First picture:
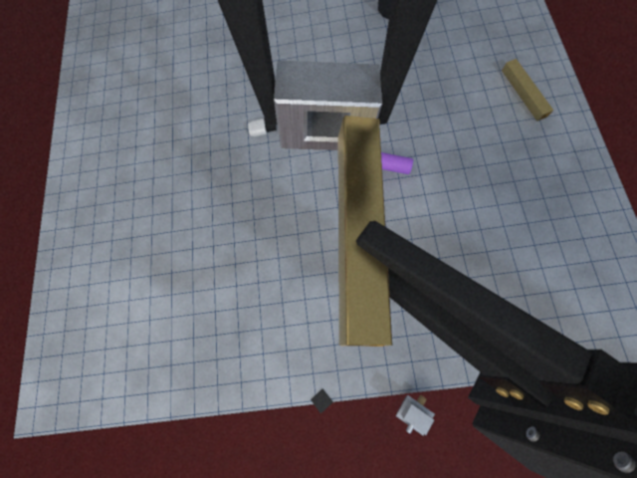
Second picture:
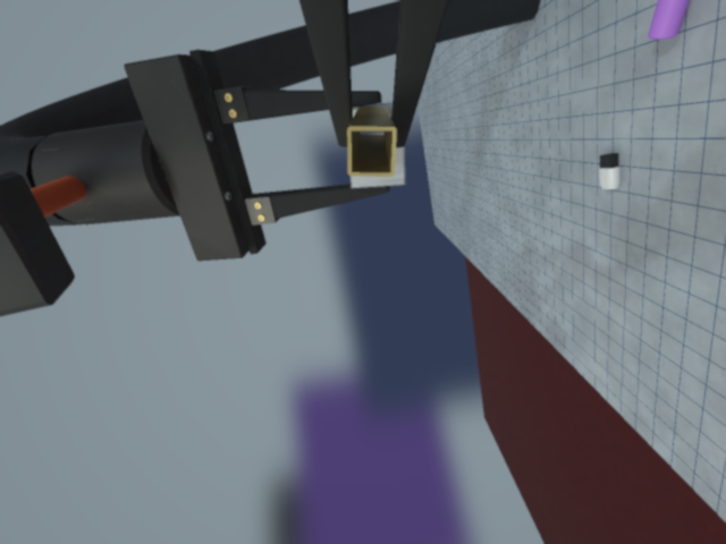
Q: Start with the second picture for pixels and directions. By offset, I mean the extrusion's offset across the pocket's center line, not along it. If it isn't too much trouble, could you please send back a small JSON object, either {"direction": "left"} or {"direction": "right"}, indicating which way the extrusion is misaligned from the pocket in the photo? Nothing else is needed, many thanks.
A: {"direction": "left"}
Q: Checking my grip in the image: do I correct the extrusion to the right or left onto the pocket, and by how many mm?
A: Right, 0.9 mm
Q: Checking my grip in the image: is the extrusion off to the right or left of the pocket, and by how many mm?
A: Left, 0.9 mm
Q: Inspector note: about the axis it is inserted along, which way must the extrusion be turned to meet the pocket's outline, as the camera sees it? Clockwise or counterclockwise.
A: counterclockwise
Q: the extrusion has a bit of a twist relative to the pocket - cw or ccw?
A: cw
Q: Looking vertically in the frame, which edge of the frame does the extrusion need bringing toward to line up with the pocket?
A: The bottom edge
